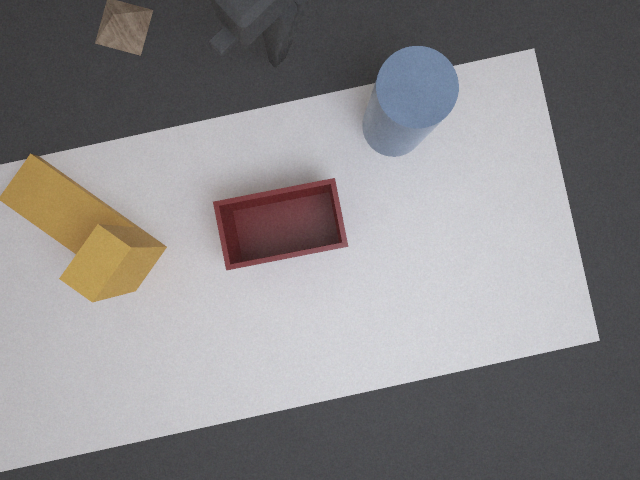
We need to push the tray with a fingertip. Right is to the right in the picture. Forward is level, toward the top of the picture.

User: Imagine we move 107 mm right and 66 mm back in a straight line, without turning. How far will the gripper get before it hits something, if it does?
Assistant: About 64 mm
